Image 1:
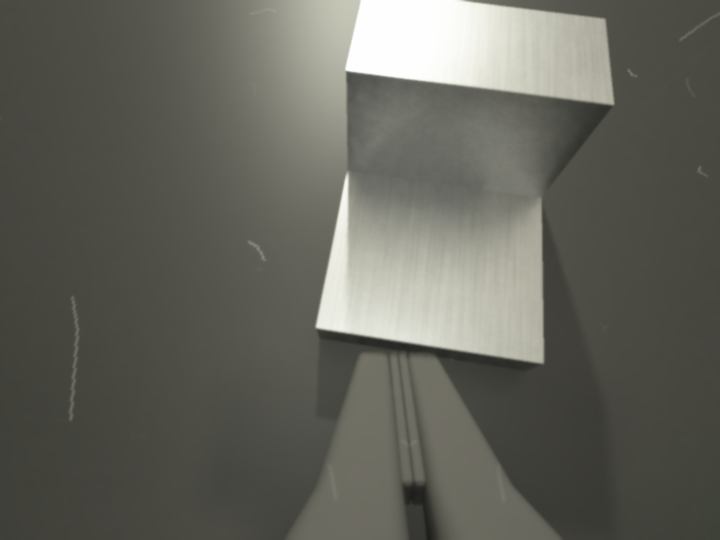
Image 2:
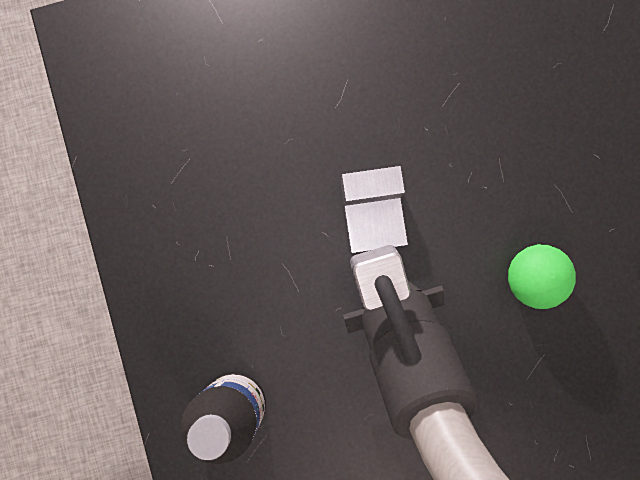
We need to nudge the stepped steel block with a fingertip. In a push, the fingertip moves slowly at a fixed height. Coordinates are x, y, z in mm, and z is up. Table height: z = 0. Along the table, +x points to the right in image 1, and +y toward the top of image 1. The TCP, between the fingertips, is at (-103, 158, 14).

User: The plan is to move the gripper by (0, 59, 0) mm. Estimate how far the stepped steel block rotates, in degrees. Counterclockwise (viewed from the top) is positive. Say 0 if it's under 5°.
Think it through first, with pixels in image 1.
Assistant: The push goes from (396, 360) to (390, 147).
In image 1, it goes mostly up.
The center of mass is at (448, 165). Projected to the push's height, it's at (445, 174).
The push's line passes left of the center of mass.
Pushing up, left of the center of mass, turns it clockwise.
Answer: -13
